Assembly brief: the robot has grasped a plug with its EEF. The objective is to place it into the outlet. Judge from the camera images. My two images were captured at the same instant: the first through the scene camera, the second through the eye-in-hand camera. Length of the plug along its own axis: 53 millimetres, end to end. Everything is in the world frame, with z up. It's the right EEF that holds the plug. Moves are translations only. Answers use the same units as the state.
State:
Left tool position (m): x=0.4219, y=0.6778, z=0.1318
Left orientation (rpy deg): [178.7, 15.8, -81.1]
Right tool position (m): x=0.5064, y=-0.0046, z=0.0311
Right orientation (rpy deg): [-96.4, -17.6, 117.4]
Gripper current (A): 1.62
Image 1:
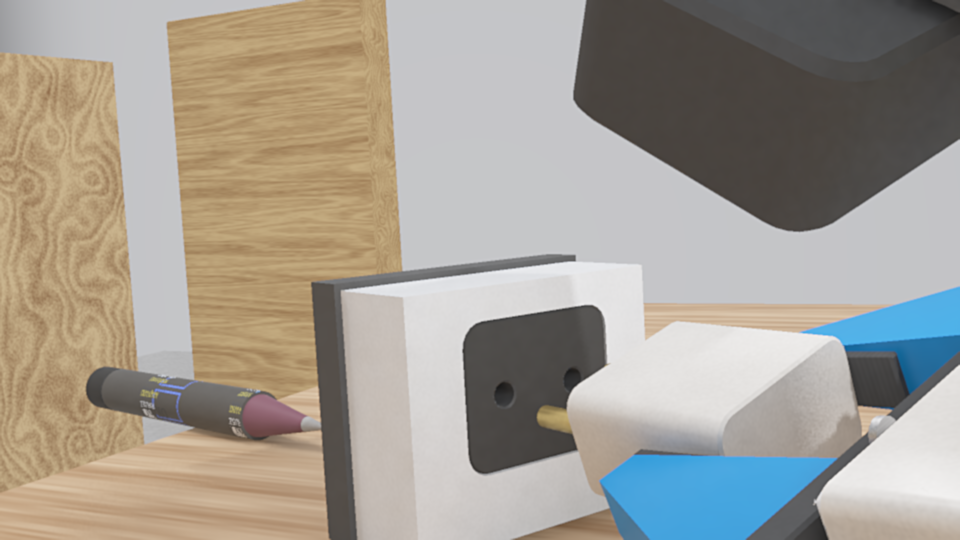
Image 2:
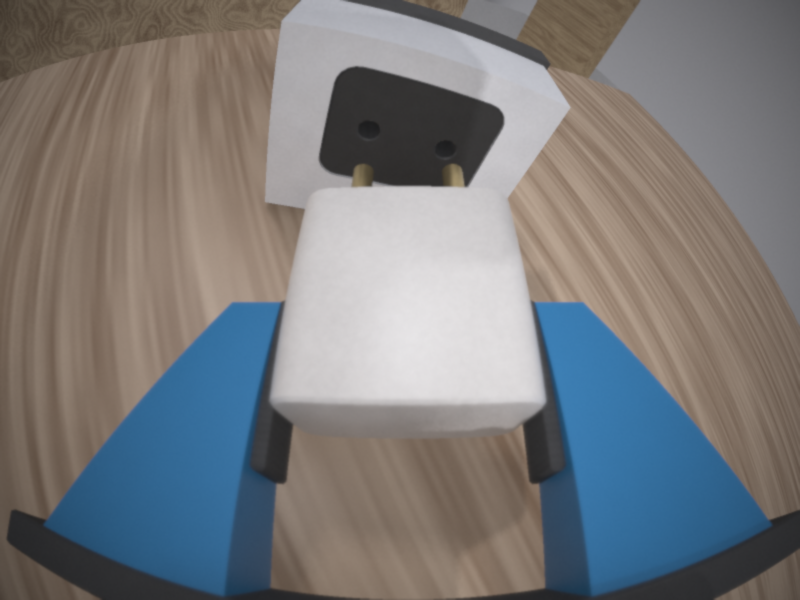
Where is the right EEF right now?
x=0.5064, y=-0.0046, z=0.0311
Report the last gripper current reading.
1.62 A
